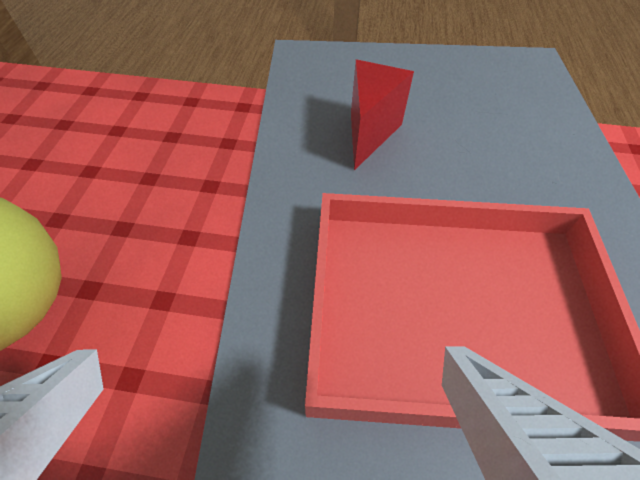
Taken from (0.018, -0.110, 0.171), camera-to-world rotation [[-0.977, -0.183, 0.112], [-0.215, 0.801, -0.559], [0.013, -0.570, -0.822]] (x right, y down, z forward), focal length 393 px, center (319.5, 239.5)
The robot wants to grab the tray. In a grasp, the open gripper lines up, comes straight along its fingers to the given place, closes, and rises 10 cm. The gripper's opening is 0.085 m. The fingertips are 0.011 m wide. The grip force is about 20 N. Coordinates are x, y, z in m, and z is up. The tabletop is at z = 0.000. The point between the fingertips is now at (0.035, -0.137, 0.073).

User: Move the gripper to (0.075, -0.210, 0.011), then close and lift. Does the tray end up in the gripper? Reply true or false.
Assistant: true
